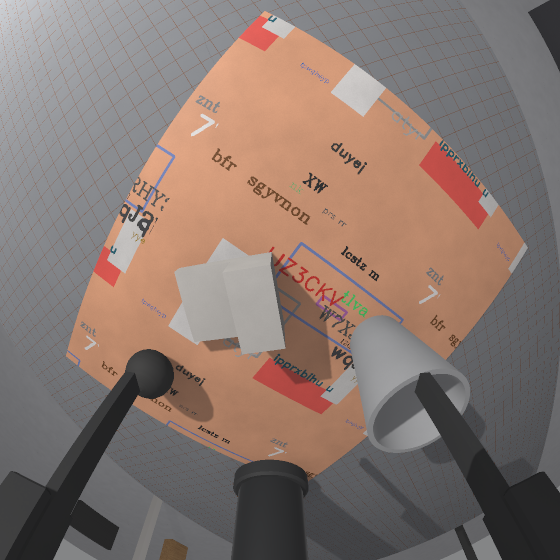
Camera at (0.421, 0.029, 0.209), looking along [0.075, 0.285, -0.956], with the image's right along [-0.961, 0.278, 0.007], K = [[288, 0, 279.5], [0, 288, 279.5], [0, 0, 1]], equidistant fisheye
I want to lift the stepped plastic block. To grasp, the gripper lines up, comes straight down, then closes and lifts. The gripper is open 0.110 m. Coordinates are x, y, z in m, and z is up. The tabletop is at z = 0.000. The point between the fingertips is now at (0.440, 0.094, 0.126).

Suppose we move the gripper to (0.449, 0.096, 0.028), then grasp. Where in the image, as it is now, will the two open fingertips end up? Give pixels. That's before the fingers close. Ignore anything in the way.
(188, 302) and (346, 303)

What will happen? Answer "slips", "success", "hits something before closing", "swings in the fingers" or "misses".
success
